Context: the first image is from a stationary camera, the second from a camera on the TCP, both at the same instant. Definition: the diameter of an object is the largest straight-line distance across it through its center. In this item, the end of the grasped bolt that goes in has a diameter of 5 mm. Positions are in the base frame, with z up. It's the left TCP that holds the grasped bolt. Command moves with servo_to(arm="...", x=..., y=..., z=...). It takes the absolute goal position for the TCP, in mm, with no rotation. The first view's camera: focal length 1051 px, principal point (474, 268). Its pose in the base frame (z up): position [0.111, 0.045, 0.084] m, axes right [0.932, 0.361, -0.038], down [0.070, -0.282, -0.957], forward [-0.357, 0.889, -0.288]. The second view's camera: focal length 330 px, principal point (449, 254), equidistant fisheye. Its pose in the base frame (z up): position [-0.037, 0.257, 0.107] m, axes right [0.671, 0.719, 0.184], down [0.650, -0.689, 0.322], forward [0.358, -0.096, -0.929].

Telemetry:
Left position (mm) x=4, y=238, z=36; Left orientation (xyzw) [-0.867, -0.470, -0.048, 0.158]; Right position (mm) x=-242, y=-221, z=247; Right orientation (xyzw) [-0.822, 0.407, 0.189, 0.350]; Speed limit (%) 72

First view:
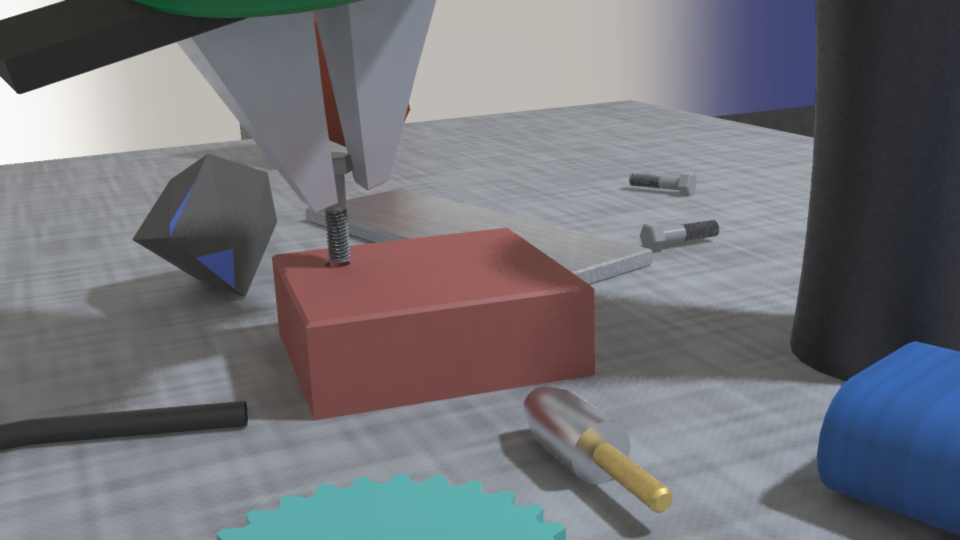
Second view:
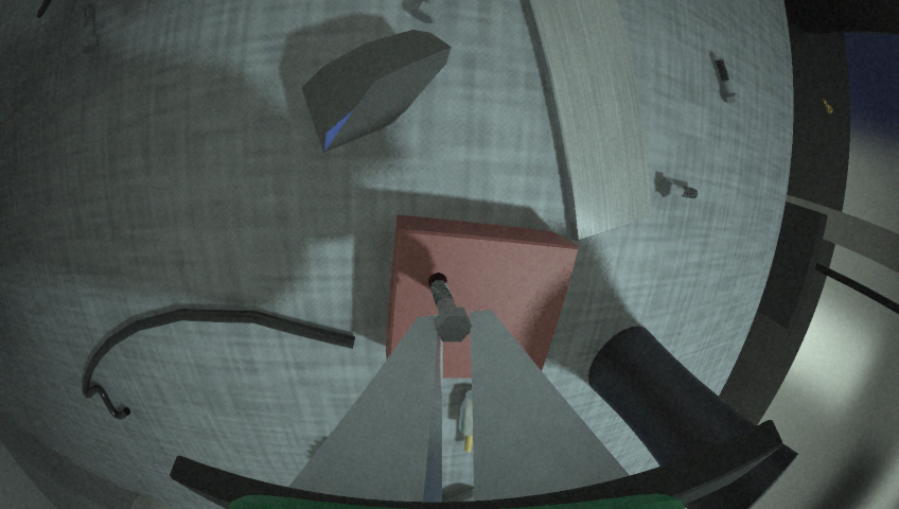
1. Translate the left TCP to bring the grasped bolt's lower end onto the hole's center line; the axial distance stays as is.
servo_to(arm="left", x=3, y=239, z=36)
